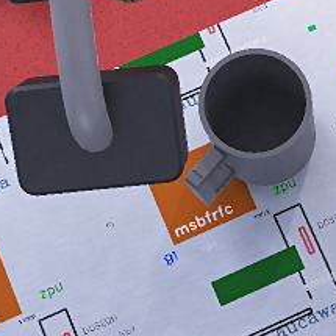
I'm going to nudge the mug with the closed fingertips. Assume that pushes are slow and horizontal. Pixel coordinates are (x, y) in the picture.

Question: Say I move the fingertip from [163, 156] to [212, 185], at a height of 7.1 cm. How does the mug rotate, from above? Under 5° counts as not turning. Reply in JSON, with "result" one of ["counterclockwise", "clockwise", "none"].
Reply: {"result": "counterclockwise"}
